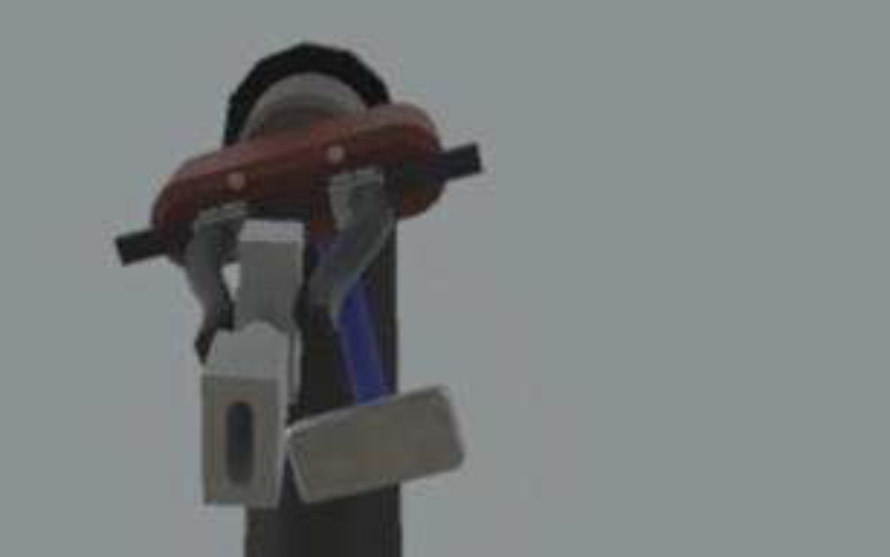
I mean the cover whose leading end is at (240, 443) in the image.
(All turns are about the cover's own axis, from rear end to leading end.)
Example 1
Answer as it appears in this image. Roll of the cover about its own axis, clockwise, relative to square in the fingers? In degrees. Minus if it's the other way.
+17.6
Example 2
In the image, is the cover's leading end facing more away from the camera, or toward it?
toward
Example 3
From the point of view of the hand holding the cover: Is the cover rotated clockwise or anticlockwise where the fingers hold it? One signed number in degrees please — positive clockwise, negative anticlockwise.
-17.6
